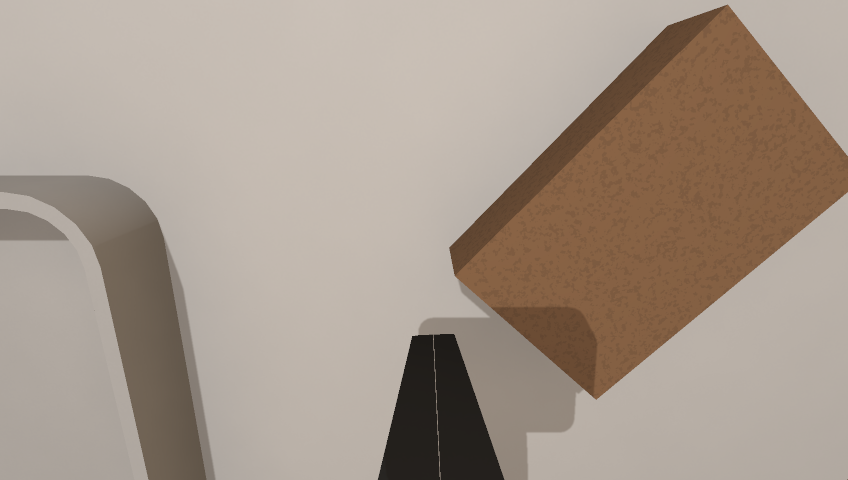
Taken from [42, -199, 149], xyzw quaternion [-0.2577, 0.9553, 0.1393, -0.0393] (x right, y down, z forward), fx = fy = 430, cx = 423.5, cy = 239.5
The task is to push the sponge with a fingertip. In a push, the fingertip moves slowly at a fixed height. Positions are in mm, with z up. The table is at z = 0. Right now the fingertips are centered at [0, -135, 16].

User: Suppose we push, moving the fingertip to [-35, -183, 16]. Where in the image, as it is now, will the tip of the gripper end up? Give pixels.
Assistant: [598, 275]

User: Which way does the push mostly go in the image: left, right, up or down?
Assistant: right

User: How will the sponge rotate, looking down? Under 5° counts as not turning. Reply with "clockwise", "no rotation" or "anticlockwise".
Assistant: anticlockwise

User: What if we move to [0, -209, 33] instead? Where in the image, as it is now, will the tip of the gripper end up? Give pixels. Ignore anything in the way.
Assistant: [574, 159]
